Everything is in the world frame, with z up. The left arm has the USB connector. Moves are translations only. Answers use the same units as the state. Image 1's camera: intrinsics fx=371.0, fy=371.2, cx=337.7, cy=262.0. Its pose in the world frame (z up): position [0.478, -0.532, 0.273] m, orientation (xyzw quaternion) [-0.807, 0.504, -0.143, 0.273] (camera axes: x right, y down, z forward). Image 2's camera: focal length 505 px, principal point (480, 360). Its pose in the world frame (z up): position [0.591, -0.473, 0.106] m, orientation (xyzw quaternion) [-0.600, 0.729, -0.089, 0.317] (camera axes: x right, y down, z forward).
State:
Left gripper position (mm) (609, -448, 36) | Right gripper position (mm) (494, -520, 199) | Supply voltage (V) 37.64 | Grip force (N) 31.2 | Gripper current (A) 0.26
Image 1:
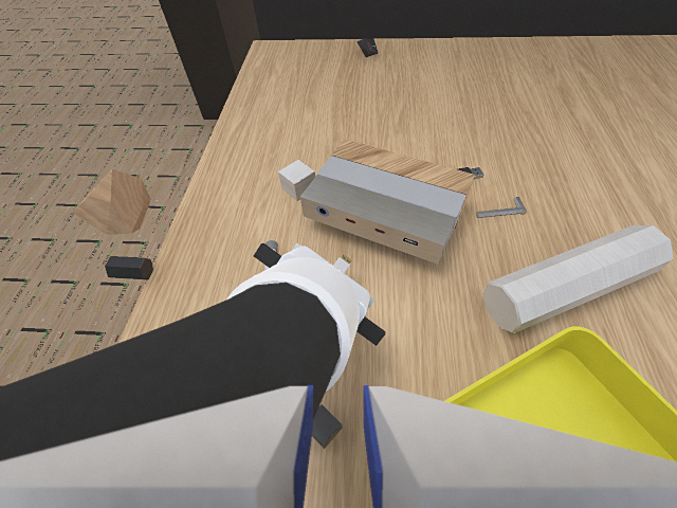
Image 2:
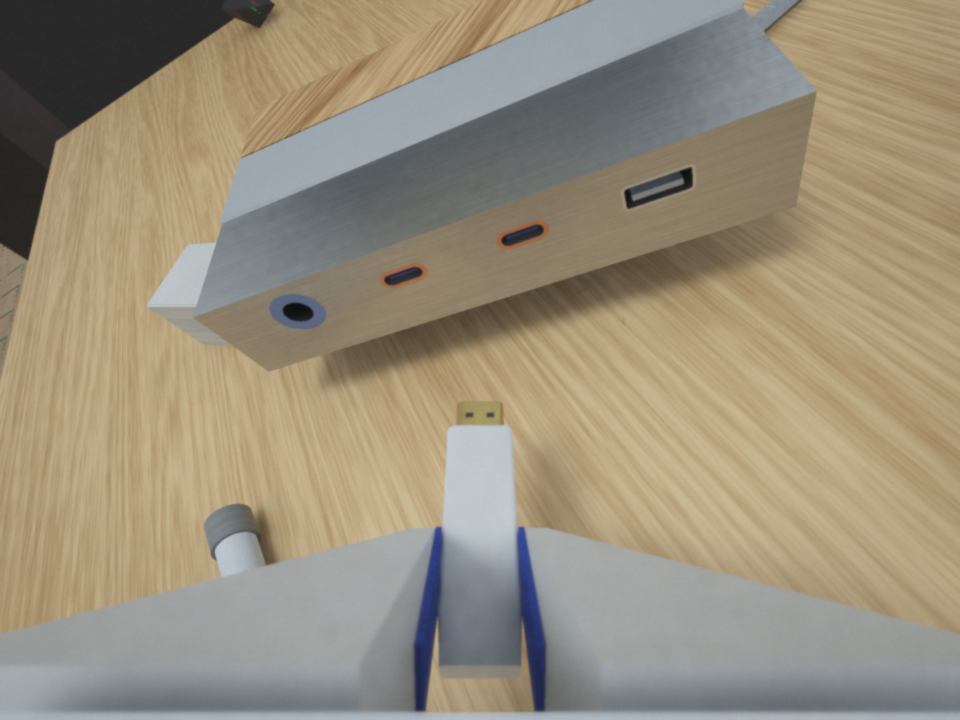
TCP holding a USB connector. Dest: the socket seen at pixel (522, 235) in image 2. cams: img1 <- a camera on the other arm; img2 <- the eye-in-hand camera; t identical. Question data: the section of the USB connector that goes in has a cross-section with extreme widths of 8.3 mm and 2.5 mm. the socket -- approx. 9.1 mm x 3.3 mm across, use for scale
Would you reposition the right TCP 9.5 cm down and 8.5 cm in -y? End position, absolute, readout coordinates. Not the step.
(494, -605, 104)

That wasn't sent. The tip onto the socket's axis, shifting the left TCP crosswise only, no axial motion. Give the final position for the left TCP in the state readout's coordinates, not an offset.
(609, -462, 40)
